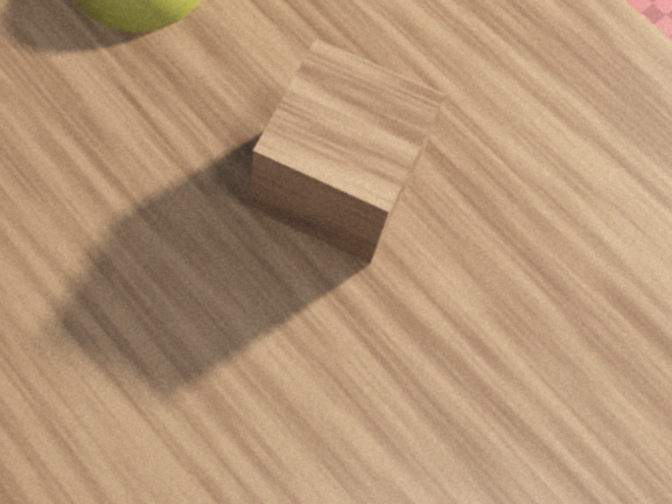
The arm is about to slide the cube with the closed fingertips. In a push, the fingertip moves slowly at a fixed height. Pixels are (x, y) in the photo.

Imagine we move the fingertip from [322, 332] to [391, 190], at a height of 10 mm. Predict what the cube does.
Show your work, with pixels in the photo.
In the photo, it goes mostly up.
The center of mass is at [343, 154]. Projected to the push's height, it's at [339, 172].
The push's line passes right of the center of mass.
Pushing up, right of the center of mass, turns it counterclockwise.
Answer: It slides, and turns counterclockwise by about 30° (seen from above).
